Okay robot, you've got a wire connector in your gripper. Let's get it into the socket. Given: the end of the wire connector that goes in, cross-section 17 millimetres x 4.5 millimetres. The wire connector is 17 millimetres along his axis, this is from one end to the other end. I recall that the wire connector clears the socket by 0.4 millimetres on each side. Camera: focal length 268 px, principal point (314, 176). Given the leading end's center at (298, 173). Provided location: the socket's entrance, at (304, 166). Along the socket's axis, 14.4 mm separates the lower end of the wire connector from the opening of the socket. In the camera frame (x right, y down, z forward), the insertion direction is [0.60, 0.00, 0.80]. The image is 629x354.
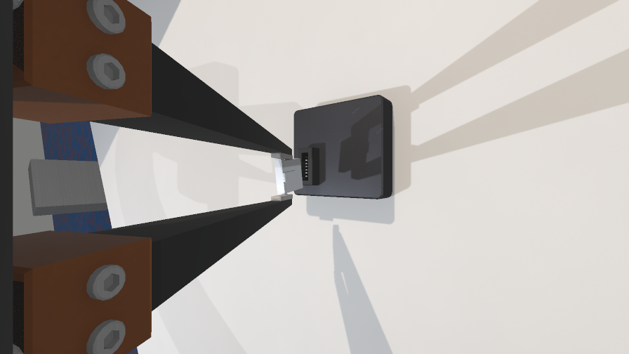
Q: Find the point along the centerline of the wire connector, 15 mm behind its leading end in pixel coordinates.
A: (282, 177)
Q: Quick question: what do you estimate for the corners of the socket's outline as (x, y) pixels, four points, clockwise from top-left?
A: (301, 152), (308, 152), (308, 180), (301, 180)
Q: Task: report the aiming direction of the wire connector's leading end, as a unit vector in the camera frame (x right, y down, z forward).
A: [0.53, -0.15, 0.83]
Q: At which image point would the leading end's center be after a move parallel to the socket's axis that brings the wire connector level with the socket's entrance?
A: (313, 173)
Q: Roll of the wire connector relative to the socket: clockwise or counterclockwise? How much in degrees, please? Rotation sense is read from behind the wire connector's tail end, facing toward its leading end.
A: 0.0 degrees
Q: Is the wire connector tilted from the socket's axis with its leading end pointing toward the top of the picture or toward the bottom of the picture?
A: Up
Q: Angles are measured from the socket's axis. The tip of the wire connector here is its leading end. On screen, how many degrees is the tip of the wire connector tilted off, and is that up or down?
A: 8.5°, up
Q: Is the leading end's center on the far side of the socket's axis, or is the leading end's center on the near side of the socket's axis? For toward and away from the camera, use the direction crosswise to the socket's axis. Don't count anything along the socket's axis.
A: Near side
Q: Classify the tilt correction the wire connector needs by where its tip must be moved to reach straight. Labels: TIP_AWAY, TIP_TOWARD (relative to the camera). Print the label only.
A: TIP_TOWARD
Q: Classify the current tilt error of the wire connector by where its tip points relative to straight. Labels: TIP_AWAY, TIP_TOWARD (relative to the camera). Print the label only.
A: TIP_AWAY
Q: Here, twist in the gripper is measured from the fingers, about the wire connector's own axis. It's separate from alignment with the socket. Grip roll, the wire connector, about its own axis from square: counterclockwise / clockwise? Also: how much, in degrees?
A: Counterclockwise, 0.3 degrees
